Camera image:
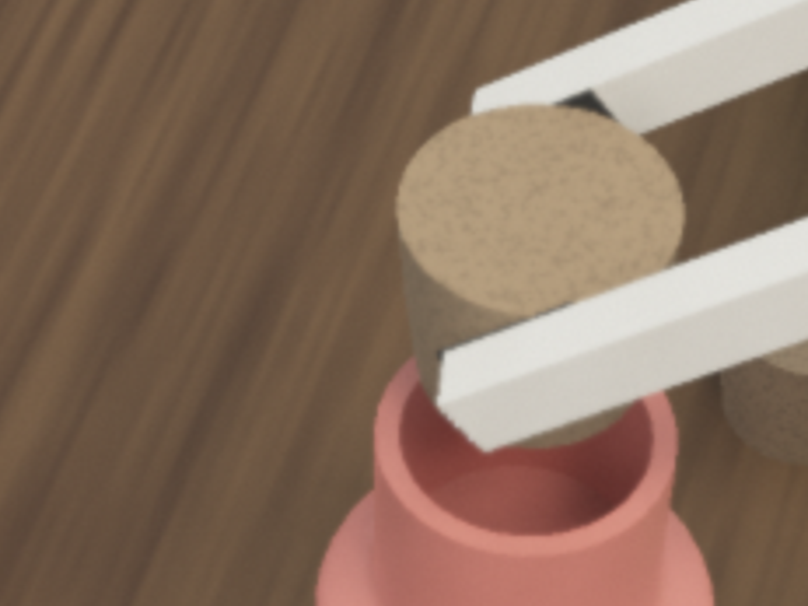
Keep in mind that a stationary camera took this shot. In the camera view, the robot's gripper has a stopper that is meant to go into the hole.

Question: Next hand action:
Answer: It's lined up and straight, so guide it straight in.
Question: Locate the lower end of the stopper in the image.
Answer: (531, 357)
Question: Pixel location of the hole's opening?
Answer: (526, 434)
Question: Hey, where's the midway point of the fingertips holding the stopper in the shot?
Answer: (470, 269)
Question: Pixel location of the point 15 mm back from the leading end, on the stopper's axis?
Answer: (536, 278)
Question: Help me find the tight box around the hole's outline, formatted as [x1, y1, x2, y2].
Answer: [398, 337, 653, 536]
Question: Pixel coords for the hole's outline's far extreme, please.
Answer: (532, 337)
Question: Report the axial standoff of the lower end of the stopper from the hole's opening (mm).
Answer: 15 mm
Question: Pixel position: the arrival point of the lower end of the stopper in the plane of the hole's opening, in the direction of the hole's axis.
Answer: (526, 434)
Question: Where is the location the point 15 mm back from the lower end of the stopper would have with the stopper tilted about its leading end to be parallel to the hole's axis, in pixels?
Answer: (536, 278)
